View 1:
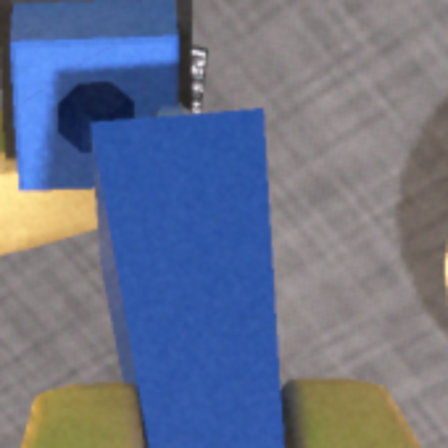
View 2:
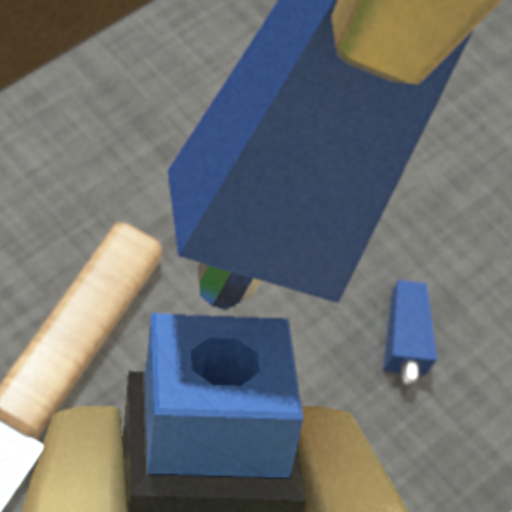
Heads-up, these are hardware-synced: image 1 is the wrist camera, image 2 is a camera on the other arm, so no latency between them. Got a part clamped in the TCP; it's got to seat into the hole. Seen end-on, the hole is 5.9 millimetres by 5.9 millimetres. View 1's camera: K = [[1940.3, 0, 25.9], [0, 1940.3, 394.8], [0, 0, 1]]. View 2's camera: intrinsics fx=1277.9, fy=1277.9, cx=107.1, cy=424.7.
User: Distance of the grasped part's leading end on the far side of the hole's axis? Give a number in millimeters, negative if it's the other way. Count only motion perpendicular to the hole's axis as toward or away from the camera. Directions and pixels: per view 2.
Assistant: 5
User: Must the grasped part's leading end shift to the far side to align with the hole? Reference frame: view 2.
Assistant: No
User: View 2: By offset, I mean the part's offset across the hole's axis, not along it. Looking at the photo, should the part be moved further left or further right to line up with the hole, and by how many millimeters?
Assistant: Further right, 2 mm
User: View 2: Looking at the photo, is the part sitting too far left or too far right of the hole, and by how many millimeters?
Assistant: Too far left, 2 mm
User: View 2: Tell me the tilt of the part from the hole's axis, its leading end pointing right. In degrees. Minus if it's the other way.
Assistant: -18
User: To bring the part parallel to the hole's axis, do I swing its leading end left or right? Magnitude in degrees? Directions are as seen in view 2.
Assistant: 18 degrees right
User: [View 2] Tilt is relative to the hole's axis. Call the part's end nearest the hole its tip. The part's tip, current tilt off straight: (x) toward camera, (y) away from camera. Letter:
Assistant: x
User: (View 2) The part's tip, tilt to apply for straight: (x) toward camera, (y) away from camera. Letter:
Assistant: y
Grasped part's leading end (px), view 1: (170, 122)
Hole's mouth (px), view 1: (96, 117)
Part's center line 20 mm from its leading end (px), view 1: (195, 324)
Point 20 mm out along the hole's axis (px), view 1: (97, 243)
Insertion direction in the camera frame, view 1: [0.03, -0.55, 0.84]
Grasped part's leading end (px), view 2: (216, 295)
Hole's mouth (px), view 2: (224, 361)
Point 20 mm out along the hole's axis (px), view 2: (255, 172)
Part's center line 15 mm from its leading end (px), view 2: (294, 159)
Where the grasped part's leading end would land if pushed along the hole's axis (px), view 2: (213, 318)
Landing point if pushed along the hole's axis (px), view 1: (168, 107)
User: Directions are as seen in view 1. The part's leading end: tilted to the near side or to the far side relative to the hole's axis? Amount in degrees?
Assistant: 19 degrees to the near side
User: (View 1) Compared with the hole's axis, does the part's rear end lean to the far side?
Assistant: Yes
